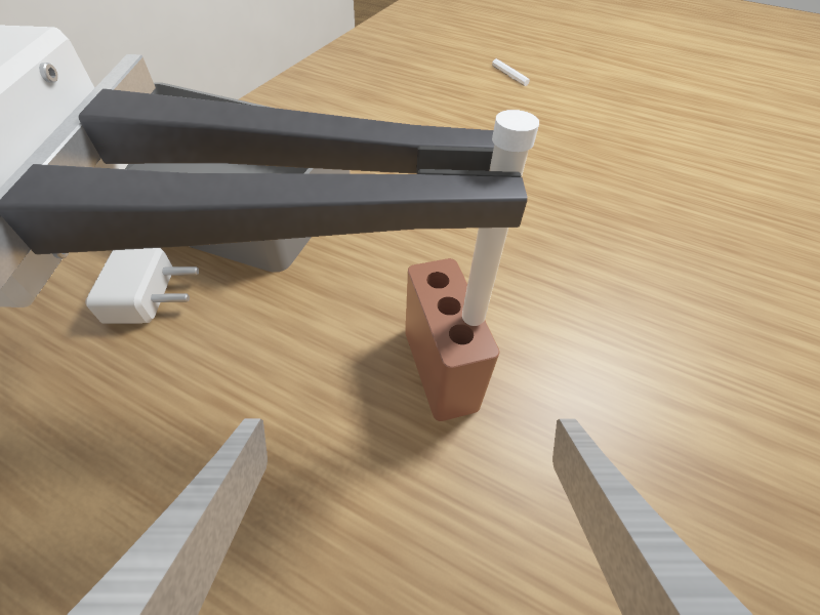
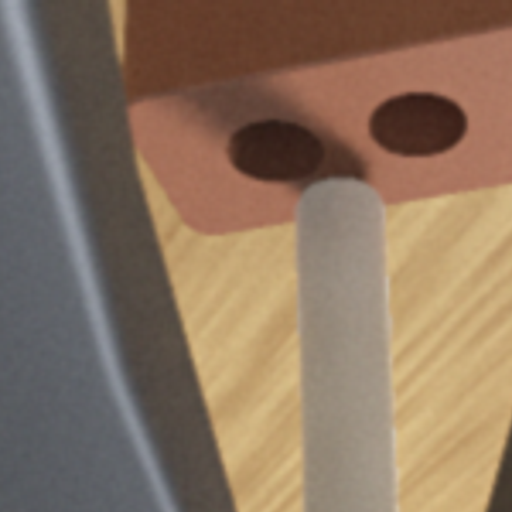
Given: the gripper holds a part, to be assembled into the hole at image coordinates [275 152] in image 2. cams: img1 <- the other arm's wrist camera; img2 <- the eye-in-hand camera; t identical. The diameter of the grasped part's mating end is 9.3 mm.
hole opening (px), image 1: [461, 334]
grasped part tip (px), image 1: [473, 317]
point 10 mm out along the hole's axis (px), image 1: [464, 319]
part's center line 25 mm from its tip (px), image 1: [483, 273]
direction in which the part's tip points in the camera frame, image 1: [-0.03, 0.65, 0.76]
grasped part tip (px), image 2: [339, 204]
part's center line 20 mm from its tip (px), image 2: [345, 376]
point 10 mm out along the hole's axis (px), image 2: [273, 238]
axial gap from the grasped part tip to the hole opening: 0.26 cm
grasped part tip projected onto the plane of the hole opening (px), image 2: [339, 182]
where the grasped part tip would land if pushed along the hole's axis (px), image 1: [472, 321]

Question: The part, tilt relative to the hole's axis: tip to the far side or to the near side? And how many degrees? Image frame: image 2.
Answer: 0°

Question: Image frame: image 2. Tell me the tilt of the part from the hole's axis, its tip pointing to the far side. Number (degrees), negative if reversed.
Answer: 0

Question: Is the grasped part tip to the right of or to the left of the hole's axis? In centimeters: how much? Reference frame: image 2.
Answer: 0.66 cm right

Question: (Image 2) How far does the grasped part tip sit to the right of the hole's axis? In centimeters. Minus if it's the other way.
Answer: +0.66

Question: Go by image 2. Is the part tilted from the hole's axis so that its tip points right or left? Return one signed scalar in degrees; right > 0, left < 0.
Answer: -2

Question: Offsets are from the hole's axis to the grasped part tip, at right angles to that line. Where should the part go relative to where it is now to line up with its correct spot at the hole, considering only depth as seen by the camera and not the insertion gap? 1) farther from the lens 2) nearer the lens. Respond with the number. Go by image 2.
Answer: 2
